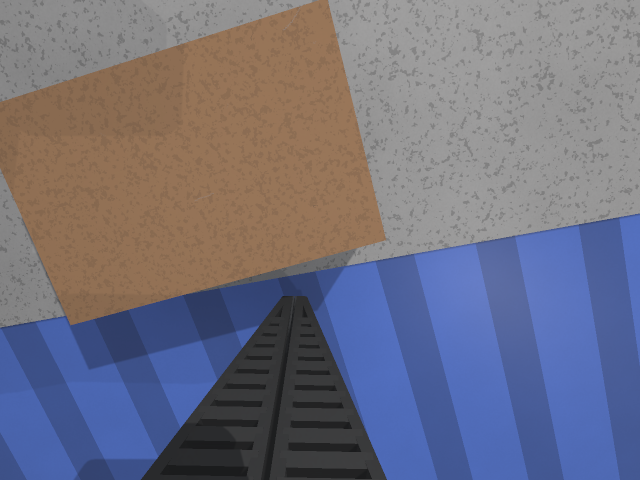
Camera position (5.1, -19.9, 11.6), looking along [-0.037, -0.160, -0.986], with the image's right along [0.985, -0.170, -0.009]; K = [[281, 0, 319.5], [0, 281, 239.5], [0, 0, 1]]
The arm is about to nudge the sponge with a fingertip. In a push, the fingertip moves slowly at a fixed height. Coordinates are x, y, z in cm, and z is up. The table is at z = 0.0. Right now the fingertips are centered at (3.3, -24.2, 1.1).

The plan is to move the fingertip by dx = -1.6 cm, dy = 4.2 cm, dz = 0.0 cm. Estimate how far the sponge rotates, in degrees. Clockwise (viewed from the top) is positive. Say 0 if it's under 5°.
0

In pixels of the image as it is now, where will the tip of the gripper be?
(233, 215)

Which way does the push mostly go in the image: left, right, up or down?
up

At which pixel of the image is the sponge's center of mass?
(206, 179)

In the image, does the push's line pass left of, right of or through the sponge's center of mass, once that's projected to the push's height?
Through it
